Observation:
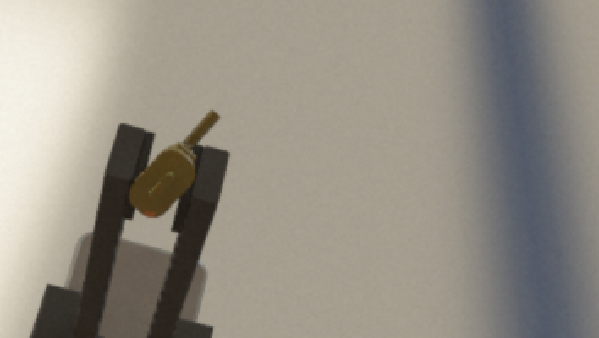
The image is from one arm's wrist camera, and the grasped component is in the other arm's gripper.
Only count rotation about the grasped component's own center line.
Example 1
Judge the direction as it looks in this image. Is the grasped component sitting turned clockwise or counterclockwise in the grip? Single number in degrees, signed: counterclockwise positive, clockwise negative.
-27
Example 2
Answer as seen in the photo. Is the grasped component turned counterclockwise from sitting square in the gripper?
No
